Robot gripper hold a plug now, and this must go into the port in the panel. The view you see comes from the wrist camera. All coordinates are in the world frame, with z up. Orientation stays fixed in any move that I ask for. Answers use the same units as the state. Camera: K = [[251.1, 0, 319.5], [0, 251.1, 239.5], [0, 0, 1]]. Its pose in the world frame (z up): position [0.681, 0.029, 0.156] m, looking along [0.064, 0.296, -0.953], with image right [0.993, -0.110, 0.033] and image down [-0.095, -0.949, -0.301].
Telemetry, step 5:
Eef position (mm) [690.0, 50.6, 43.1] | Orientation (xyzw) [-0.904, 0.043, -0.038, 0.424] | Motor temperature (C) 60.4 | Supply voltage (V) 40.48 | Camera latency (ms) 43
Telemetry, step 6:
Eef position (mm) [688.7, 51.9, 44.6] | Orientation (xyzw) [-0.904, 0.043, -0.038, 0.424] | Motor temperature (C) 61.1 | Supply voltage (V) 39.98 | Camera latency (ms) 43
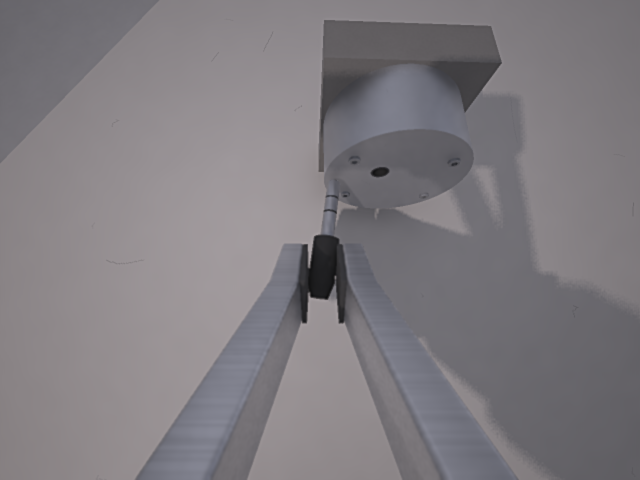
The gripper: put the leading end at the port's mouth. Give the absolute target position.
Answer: [710.4, 51.7, 50.2]
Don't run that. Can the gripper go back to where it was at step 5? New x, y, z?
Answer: [690.0, 50.6, 43.1]
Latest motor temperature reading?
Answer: 61.1 C
